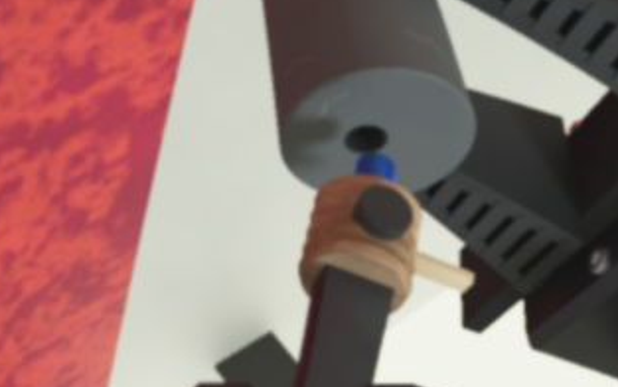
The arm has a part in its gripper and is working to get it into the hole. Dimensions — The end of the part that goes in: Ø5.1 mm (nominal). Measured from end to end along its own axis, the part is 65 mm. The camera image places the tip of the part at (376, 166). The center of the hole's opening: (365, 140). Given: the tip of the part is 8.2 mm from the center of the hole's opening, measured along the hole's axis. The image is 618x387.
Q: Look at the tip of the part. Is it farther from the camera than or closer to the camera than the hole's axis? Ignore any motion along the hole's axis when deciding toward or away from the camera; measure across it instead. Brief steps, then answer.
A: Tip at (376, 166), hole at (365, 140)
Gap along the axis ≈ 8.2 mm
Pushed straight in, it lands at (367, 118)
Its miss has a component of 21.0 px closer to the camera
Scale that way ≈ 4.91 px/mm
Offset = 21.0 / 4.91 = 4.3 mm
=> Closer
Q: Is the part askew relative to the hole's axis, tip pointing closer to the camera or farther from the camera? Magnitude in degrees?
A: 7 degrees farther
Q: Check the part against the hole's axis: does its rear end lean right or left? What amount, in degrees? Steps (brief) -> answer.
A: Tip at (376, 166)
20 mm back along its center line: (352, 292)
If it were straight, that would be at (399, 303)
The difference has a component of 44.9 px left
At about 8.8 px/mm, that's 44.9 / 8.8 = 5.1 mm
Its rear end leans asin(5.1 / 20) = 15° that way, so its tip points right
=> 15 degrees left
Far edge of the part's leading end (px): (378, 180)
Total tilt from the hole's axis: 16 degrees
